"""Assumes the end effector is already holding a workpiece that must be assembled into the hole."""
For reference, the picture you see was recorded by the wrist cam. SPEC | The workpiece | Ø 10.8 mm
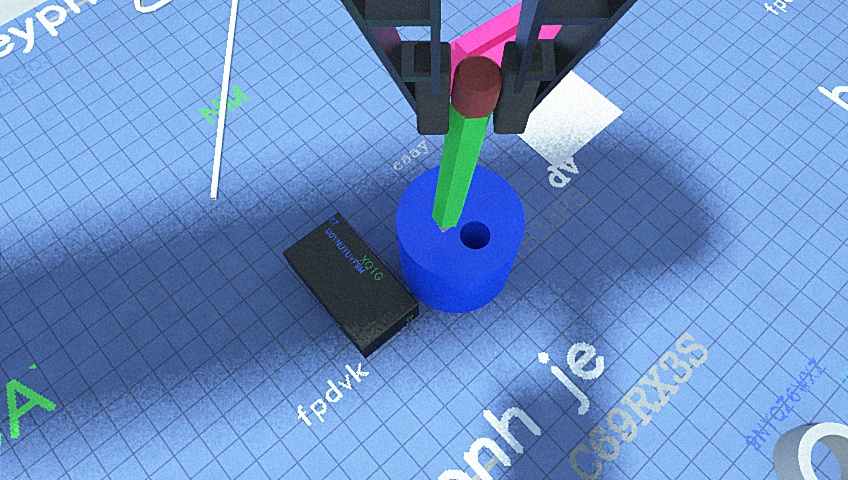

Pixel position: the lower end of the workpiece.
(442, 231)

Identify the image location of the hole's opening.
(475, 235)

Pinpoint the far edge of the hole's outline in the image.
(476, 221)

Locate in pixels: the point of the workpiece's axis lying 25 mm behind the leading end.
(448, 208)

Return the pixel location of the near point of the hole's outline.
(473, 249)

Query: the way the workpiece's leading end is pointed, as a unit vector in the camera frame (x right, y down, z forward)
[-0.05, 0.30, 0.95]

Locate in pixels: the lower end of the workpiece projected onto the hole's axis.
(476, 225)

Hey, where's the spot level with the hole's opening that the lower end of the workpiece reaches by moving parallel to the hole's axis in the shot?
(442, 240)

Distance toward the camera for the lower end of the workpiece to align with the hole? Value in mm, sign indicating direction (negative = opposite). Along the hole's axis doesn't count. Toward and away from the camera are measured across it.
-4

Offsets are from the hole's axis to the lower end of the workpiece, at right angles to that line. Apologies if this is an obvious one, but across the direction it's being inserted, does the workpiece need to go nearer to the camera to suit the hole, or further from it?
further

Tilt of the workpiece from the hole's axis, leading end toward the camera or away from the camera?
Away
